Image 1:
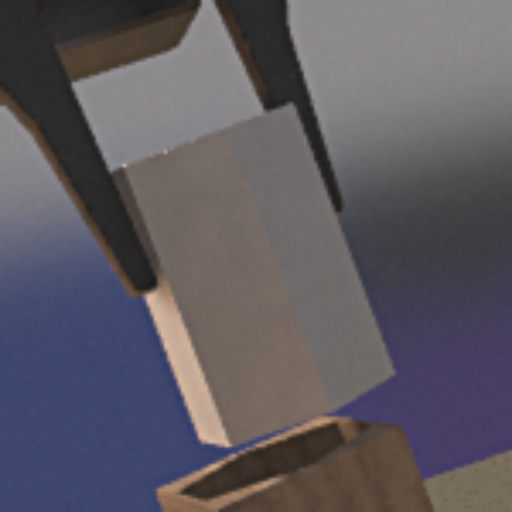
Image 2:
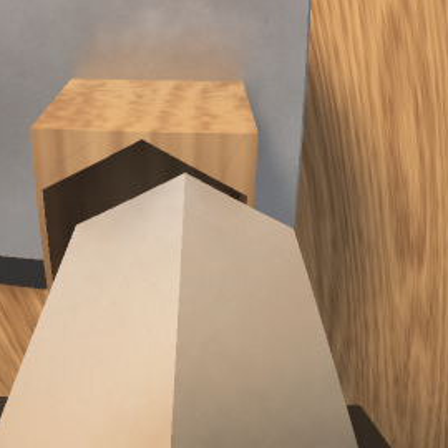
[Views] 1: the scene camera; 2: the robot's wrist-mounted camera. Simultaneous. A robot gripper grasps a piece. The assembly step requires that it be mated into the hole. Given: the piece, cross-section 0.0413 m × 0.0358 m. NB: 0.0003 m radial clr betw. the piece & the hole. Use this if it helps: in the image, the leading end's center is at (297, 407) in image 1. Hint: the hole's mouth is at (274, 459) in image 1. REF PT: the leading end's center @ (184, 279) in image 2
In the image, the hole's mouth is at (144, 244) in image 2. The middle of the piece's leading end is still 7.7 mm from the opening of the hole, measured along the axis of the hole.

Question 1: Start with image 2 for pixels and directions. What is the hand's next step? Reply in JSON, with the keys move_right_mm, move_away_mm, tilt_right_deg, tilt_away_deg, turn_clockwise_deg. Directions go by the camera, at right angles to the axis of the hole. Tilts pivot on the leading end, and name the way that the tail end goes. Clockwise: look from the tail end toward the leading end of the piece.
{"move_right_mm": -7.6, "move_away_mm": -1.5, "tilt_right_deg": 0, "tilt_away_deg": 0, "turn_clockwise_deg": 0}
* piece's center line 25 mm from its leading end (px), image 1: (251, 288)
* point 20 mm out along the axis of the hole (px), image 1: (237, 363)
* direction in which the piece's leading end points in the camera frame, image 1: [0.35, 0.93, 0.05]
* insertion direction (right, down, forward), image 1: [0.35, 0.93, 0.05]
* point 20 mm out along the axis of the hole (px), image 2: (132, 313)
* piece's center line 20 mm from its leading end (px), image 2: (180, 359)
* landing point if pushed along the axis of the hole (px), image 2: (185, 255)
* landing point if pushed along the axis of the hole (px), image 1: (311, 444)

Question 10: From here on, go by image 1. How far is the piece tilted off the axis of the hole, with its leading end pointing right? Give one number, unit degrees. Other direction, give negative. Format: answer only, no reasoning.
0
